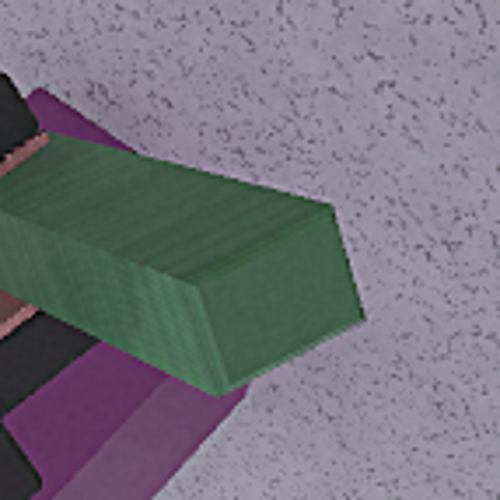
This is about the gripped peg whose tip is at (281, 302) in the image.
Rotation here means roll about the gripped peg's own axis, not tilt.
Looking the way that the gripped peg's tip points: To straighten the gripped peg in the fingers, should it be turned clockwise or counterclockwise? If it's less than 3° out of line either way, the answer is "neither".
Clockwise
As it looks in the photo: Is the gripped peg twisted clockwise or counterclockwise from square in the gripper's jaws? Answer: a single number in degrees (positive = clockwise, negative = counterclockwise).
13
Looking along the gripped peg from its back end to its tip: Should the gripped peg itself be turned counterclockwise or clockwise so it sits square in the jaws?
Clockwise
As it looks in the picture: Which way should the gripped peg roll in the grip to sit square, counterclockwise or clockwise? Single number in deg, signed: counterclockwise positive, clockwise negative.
13
